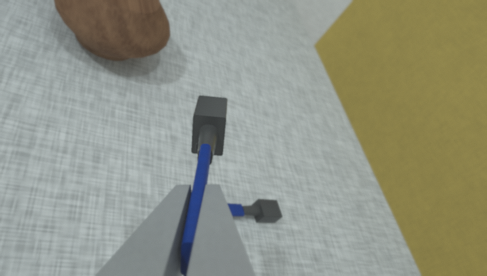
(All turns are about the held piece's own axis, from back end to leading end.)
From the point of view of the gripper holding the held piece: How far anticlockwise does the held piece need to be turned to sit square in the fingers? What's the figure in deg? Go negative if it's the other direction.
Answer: 7
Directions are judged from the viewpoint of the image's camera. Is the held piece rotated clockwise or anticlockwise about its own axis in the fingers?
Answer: clockwise
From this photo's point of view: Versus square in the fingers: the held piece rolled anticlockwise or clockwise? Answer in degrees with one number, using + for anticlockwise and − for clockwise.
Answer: -7
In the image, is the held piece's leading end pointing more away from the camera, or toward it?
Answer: away
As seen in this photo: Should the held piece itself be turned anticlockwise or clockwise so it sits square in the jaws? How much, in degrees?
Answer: anticlockwise, 7°
